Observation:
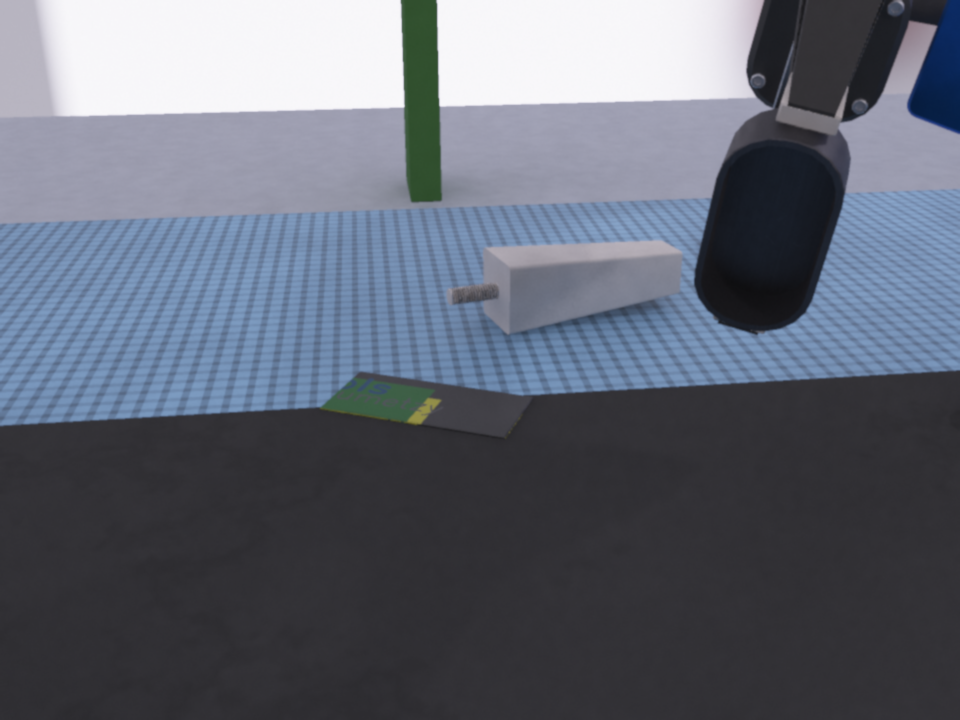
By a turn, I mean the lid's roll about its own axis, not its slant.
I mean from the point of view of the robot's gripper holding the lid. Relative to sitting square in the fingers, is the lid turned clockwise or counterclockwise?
Clockwise
